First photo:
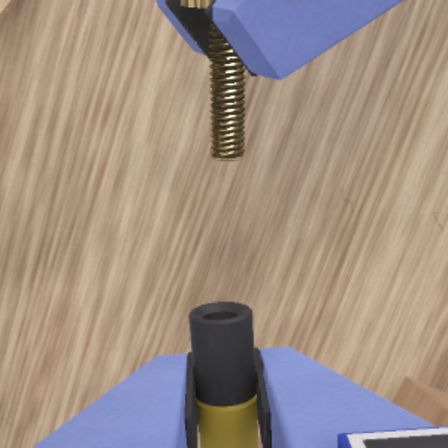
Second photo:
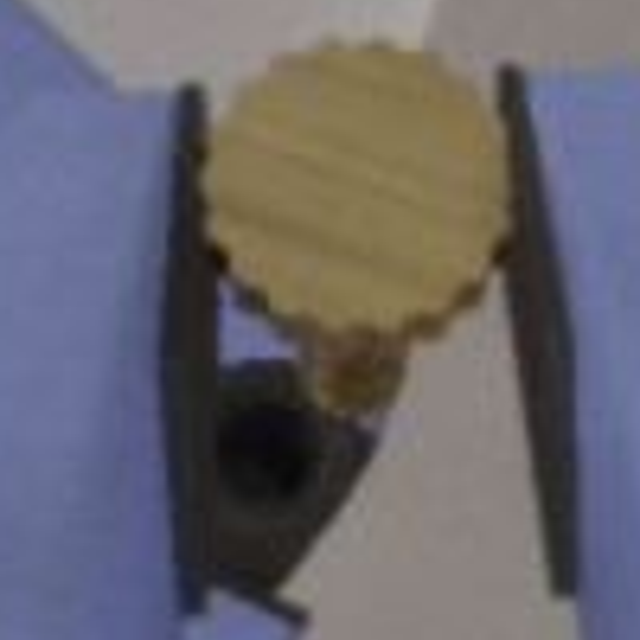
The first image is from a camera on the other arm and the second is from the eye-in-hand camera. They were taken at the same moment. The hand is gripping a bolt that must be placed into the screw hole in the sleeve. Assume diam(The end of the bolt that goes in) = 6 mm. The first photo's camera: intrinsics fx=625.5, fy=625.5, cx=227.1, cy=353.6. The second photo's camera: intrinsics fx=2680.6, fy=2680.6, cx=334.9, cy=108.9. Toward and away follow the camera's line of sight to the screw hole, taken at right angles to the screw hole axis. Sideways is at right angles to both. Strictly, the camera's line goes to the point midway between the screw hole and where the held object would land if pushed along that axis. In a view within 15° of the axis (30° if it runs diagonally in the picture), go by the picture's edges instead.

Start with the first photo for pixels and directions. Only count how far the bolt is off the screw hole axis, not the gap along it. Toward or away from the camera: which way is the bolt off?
Away from the camera

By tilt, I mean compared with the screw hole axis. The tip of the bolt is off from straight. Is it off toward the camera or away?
away

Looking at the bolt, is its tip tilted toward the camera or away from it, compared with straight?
away

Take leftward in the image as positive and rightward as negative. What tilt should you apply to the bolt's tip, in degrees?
-3°

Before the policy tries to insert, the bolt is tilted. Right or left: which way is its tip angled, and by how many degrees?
Left, 3 degrees

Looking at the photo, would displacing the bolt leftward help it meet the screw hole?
Yes

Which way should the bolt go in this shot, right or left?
It should go left.
